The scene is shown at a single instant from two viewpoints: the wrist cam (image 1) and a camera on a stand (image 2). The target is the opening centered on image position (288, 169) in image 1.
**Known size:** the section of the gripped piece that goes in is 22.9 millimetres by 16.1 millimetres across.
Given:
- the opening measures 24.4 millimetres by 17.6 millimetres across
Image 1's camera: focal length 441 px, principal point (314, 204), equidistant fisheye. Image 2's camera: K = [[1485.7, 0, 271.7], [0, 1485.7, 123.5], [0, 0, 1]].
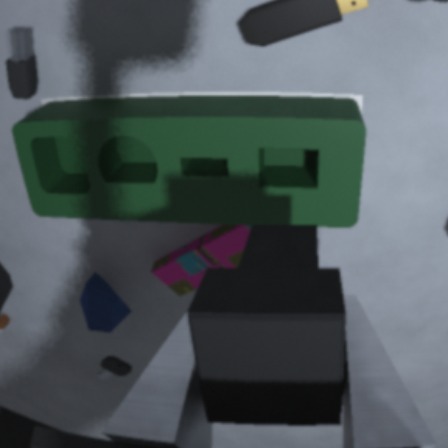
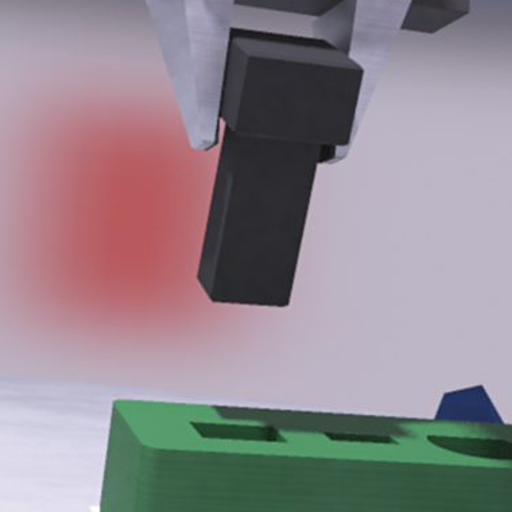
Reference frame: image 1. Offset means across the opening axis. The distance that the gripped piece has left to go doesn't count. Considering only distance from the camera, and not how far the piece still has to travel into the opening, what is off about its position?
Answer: It is too far from the camera
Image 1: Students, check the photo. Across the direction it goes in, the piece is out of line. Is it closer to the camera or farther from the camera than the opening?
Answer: Farther
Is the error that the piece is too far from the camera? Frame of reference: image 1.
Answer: Yes
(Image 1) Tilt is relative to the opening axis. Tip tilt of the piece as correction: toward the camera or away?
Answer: As correction, the tip should be tilted 12° toward the camera.
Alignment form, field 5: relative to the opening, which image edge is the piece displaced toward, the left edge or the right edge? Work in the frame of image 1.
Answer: Right edge
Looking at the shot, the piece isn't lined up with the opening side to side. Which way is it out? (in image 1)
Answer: Right
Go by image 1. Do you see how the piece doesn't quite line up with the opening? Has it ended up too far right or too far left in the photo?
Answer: It's ended up too far right.
